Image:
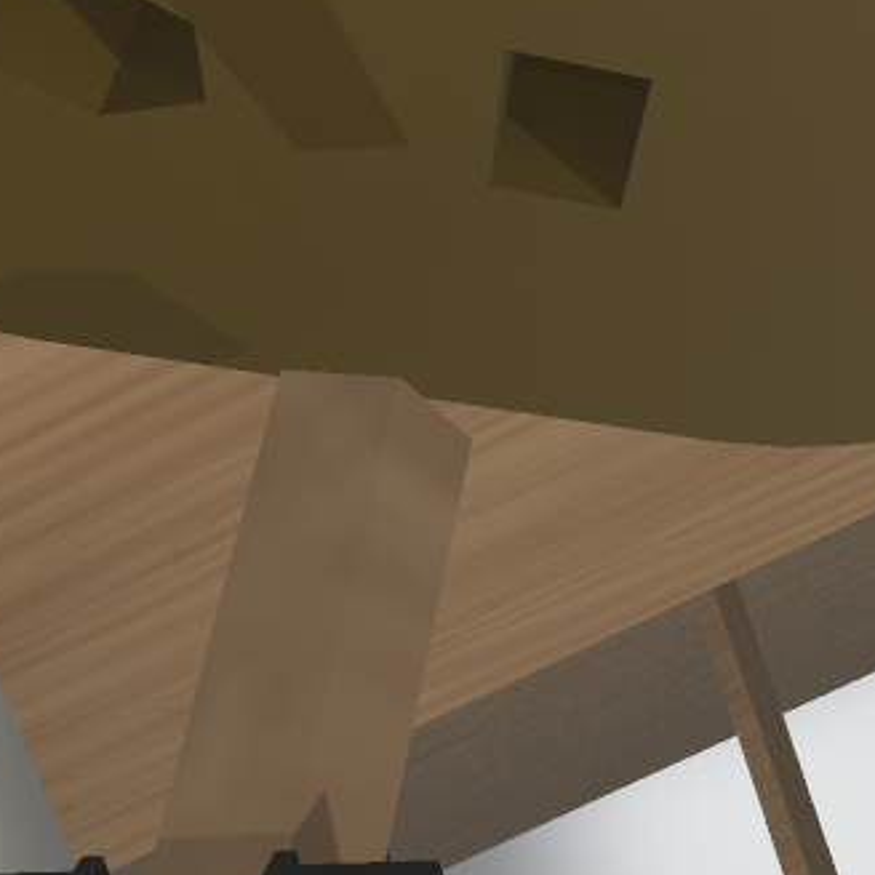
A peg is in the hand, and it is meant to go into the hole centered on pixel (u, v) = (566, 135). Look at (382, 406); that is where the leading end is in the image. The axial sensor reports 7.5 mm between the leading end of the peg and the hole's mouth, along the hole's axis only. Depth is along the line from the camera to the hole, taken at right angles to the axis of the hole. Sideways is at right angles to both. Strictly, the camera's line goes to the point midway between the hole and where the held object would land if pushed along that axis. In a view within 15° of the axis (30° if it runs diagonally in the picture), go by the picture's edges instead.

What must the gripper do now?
Tilt the peg's tail end 9.7 degrees to the near side, pivoting on its leading end. Roll it 19.0 degrees clockwise, as seen from its tail end. Move the peg 4.3 mm right and 9.4 mm to the near side. Then push it straight in.

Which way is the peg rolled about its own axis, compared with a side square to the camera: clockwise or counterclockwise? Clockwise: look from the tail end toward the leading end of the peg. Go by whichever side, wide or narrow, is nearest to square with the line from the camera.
counterclockwise

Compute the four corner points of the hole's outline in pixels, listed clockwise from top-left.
(504, 49), (652, 79), (620, 210), (489, 186)

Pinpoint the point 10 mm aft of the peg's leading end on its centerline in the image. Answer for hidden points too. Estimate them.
(318, 679)

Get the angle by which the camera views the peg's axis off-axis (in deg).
75.9 degrees

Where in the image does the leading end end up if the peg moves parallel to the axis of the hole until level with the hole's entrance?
(424, 239)

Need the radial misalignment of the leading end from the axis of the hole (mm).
10.4 mm
